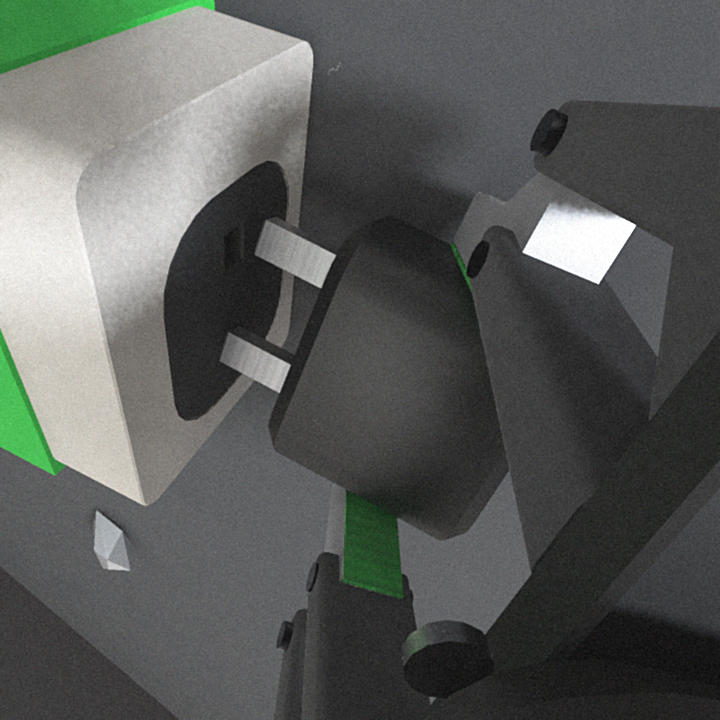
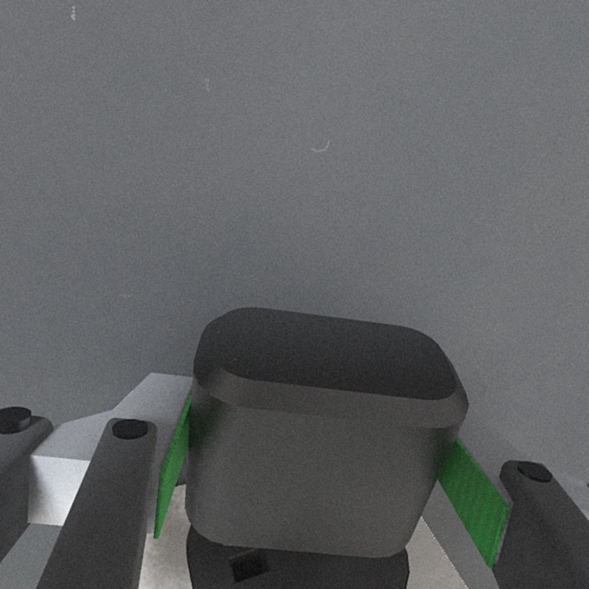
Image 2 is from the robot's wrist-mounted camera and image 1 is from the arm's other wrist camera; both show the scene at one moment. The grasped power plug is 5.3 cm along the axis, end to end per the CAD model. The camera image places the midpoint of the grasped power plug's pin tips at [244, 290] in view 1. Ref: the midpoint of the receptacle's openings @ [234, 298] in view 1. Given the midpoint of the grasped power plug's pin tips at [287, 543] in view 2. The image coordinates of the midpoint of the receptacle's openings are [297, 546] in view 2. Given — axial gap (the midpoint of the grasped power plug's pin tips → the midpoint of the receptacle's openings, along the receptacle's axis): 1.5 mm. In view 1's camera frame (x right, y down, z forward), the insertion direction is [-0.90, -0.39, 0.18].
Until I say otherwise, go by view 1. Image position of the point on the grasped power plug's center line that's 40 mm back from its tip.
[446, 395]
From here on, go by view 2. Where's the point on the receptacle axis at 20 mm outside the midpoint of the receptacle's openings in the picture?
[303, 490]
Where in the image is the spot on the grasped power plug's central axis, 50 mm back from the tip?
[331, 364]
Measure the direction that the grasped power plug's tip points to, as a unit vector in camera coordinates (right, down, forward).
[-0.16, 0.86, 0.48]
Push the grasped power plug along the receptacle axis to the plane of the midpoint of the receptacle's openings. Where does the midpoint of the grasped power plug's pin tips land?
[287, 546]
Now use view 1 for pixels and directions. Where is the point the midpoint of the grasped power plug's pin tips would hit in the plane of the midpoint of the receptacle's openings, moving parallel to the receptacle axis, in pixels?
[236, 287]
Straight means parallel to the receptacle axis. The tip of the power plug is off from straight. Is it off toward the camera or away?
toward
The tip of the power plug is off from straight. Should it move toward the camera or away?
away
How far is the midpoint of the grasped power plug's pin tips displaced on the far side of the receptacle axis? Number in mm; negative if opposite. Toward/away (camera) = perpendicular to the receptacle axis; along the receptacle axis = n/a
-1.0
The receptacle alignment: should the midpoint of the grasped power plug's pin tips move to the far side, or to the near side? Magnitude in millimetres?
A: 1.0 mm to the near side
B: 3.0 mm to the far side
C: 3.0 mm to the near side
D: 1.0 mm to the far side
D
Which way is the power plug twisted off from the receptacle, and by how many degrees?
Clockwise, 21°
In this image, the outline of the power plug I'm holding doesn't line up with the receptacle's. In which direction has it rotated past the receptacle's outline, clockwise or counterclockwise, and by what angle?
Clockwise, 21°.
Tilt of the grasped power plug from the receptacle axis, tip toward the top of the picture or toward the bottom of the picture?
up
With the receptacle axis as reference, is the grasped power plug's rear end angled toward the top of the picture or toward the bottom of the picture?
down
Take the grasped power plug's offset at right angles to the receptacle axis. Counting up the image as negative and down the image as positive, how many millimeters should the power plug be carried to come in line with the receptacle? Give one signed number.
+1.9 mm
